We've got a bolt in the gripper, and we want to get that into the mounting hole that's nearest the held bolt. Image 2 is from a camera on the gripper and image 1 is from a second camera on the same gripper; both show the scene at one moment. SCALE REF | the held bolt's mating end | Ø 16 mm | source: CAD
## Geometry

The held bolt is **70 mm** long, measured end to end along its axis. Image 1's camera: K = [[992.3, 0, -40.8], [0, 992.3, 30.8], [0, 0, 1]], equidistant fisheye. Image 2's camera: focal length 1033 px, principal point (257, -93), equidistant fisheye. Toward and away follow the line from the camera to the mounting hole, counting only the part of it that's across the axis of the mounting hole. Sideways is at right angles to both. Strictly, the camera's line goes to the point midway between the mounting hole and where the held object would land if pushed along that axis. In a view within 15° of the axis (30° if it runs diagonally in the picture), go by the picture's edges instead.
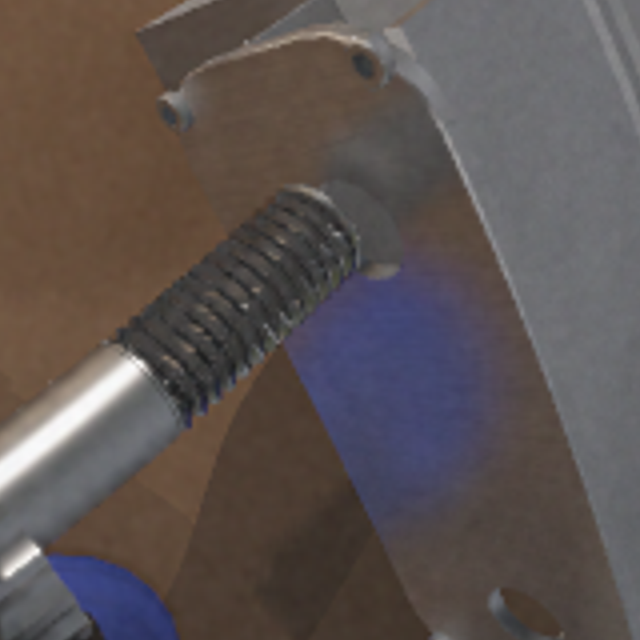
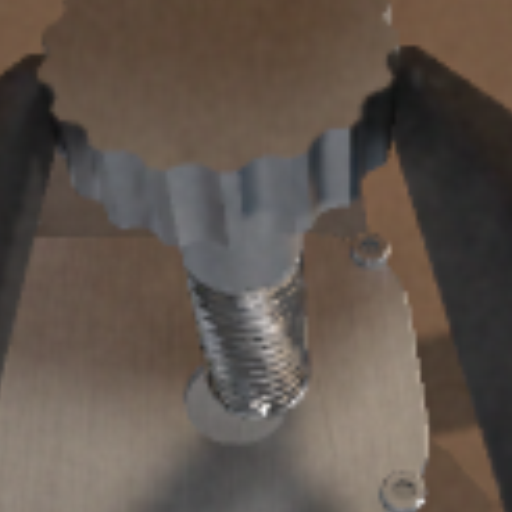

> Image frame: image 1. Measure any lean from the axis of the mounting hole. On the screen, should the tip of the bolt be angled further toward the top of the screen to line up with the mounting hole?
No
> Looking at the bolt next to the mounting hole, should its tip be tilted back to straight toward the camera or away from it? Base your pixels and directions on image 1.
Its tip should be tilted back away from the camera.
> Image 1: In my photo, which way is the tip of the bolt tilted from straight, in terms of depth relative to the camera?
Toward the camera
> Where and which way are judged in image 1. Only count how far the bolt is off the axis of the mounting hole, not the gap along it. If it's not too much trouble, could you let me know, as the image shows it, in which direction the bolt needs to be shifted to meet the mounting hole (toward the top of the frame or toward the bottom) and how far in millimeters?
Toward the bottom of the frame, 3.7 mm
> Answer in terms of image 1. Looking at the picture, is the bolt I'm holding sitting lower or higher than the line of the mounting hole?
higher
